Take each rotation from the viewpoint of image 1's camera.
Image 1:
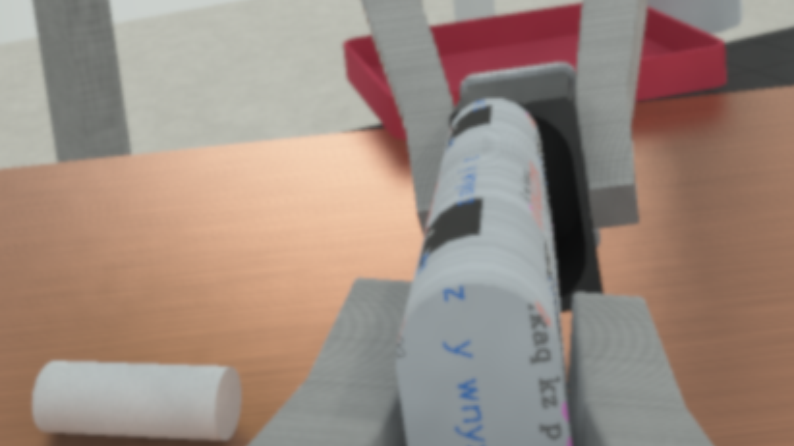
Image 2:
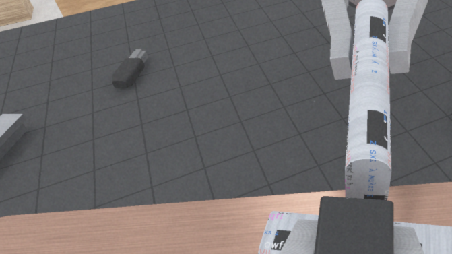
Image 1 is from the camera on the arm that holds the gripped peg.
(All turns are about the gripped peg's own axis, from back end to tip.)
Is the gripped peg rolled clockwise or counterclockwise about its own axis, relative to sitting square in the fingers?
Counterclockwise
